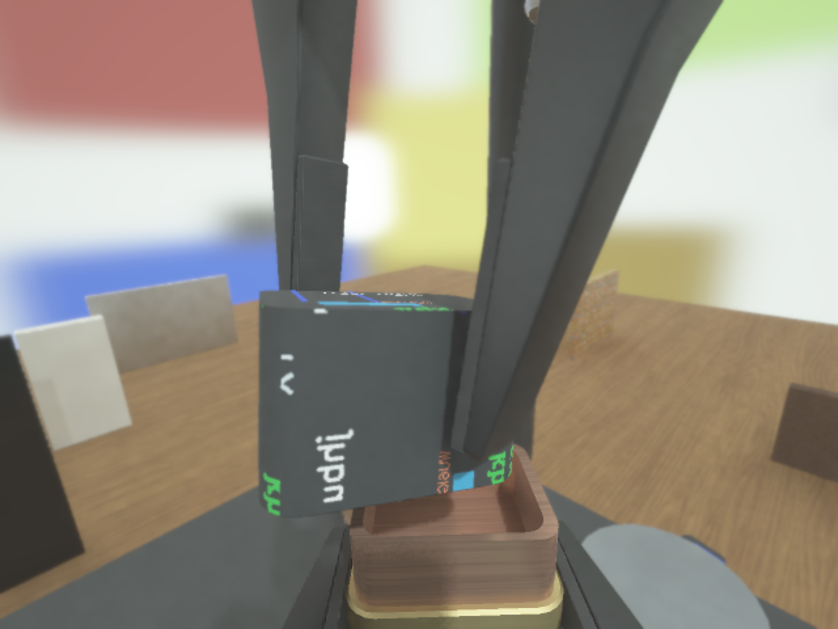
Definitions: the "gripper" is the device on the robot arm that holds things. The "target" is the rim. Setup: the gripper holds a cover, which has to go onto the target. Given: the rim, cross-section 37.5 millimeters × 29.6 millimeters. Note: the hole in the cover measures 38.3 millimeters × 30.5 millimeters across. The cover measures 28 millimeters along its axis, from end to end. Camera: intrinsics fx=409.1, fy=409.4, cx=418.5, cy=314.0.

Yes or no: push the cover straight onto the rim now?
No. Tilt the cover's tail end 5° to the left and 8° nearer to the camera, pivoting on its leading end. Twist it 21° clockwise, as seen from its tail end. Shift the cover 13.5 mm to the right and 5.2 mm further from the camera. Then slide it straight on.
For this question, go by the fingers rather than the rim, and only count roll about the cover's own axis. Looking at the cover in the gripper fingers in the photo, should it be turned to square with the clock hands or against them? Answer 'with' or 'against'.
against
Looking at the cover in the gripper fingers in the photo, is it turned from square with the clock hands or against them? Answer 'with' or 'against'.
with
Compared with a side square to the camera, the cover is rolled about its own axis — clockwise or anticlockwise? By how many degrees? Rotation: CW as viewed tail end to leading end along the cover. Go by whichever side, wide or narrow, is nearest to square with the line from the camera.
Anticlockwise, 17°
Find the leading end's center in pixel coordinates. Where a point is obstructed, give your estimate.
(378, 451)
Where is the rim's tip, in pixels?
(448, 485)
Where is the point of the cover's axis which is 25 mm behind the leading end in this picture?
(383, 316)
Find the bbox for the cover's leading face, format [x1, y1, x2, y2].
[257, 411, 525, 526]
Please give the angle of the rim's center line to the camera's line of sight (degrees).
53°
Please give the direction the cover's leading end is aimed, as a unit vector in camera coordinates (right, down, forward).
[-0.05, 0.99, 0.12]
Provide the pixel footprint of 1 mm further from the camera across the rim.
3.2
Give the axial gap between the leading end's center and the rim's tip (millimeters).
11.9 mm
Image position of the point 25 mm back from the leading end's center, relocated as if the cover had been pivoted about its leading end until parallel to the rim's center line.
(370, 320)
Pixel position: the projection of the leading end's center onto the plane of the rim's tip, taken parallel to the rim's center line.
(381, 506)
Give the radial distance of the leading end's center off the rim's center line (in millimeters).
14.5 mm
